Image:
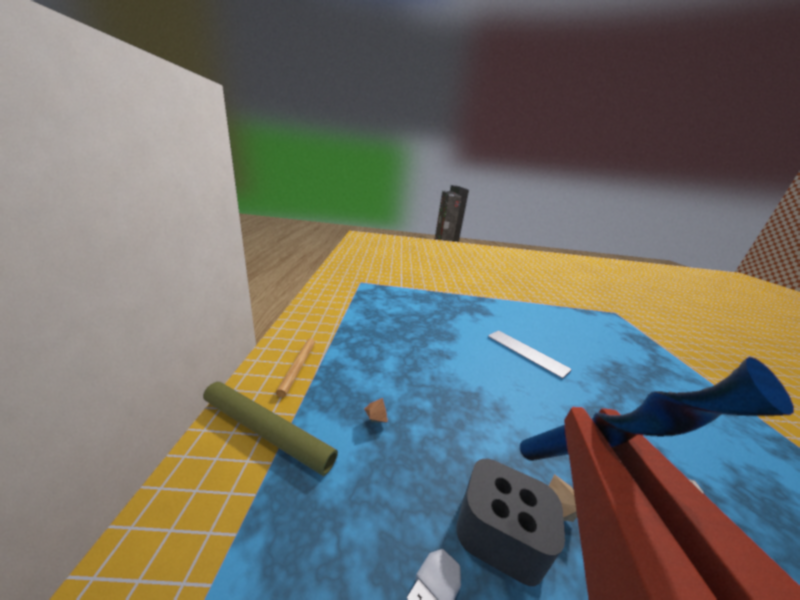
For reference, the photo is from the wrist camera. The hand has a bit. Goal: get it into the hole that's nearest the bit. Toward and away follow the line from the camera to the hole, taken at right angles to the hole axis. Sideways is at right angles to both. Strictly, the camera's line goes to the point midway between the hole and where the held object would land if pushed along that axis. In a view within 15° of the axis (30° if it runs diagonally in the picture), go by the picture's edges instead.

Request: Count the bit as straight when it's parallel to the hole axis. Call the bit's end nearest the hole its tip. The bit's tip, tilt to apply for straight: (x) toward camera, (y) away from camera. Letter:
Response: x
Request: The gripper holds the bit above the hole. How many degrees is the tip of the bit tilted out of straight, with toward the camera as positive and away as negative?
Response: -30°
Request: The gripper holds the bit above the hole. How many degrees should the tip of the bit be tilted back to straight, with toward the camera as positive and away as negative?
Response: +30°
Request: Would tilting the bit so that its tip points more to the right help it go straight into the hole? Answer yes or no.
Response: yes
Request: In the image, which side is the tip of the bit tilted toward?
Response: Left
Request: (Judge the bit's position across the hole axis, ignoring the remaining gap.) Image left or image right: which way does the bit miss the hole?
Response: Image right
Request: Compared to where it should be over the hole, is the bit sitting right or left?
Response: right
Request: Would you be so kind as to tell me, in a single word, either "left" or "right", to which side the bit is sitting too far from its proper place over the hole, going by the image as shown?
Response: right
